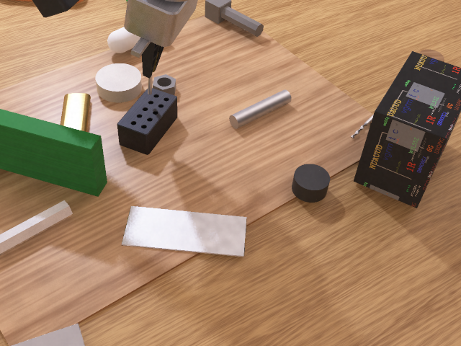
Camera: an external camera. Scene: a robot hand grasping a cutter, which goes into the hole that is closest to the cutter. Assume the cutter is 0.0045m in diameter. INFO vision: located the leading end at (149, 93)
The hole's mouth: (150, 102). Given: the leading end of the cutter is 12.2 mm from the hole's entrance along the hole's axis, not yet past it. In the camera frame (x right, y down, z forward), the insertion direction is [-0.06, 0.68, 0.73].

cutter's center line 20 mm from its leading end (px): (150, 78)
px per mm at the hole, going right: 0.9
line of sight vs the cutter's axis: 52°
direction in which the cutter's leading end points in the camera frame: [-0.11, 0.70, 0.71]
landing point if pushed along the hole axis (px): (150, 102)
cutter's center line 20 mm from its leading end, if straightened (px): (149, 79)
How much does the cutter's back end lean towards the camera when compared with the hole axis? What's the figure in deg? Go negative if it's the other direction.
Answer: -1
